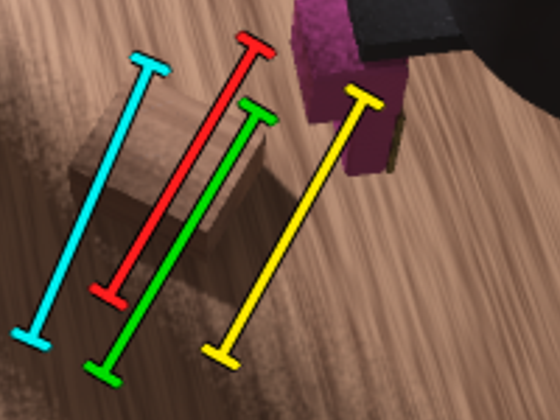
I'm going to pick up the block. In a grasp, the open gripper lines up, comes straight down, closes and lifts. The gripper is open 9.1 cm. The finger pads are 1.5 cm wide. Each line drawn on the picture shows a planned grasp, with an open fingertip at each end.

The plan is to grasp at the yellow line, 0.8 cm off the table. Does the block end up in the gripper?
No
